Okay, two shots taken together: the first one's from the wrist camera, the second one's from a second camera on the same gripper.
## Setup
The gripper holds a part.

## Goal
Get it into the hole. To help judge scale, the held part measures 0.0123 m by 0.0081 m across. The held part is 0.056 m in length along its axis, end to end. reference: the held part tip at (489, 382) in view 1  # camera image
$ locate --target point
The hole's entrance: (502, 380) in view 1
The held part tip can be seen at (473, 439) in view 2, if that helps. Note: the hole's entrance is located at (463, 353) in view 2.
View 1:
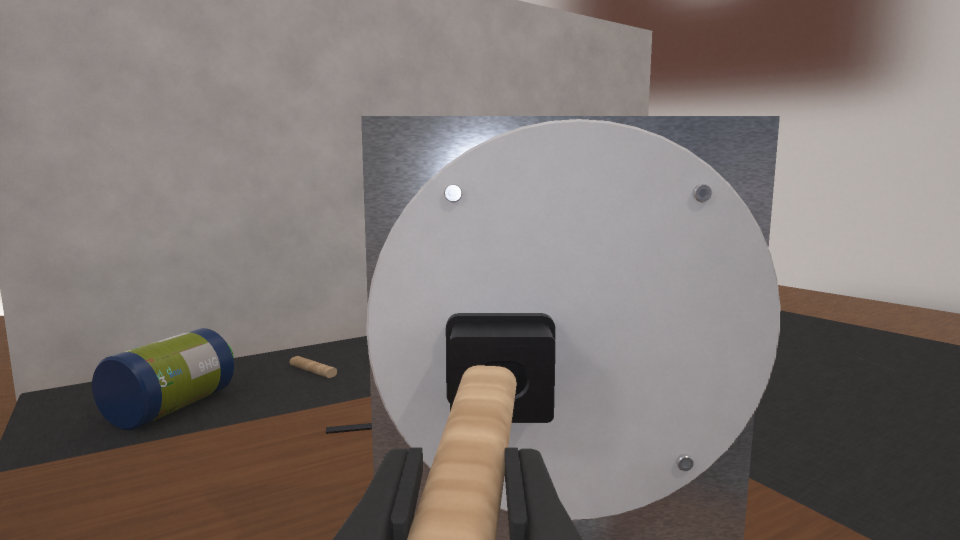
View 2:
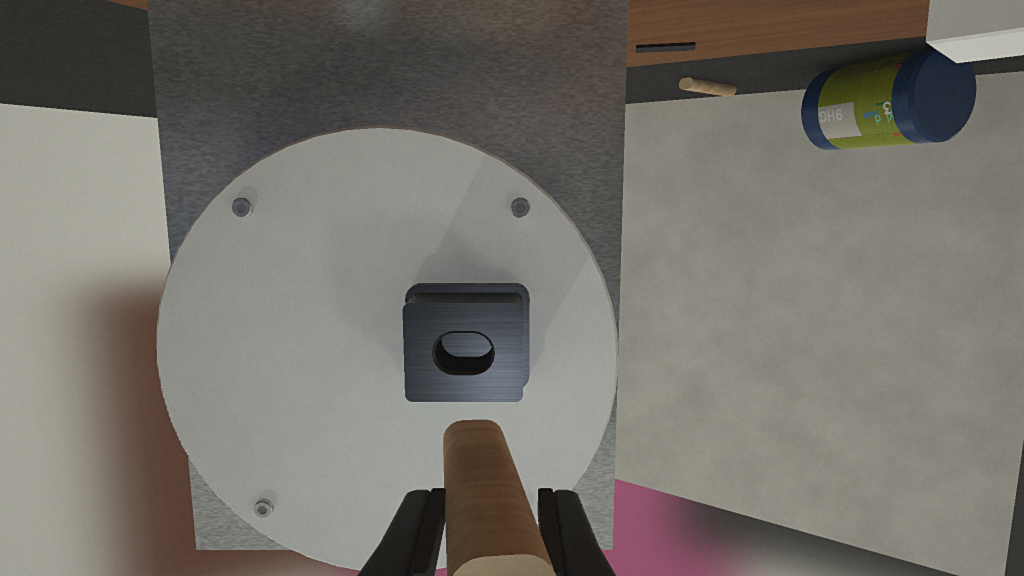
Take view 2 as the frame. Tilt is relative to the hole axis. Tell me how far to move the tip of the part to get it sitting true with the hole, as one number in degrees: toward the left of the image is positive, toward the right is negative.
-6°
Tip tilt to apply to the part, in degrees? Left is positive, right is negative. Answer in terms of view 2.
-6°
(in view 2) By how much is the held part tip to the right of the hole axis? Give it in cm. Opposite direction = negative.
0.62
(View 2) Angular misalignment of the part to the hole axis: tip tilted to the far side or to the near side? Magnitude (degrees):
Far side, 7°
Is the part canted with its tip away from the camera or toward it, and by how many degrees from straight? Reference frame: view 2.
Tip away from the camera, 7°
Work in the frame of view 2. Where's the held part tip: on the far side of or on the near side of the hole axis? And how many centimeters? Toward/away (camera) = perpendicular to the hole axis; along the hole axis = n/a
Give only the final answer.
Far side, 0.91 cm
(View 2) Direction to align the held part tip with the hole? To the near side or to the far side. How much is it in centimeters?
Near side, 0.91 cm
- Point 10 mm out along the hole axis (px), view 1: (503, 394)
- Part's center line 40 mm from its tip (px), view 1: (460, 503)
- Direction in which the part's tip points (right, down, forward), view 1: [0.12, -0.26, 0.96]
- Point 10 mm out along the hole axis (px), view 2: (459, 364)
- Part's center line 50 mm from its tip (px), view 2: (498, 565)
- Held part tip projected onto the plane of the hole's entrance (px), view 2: (480, 393)
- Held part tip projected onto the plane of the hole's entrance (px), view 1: (487, 344)
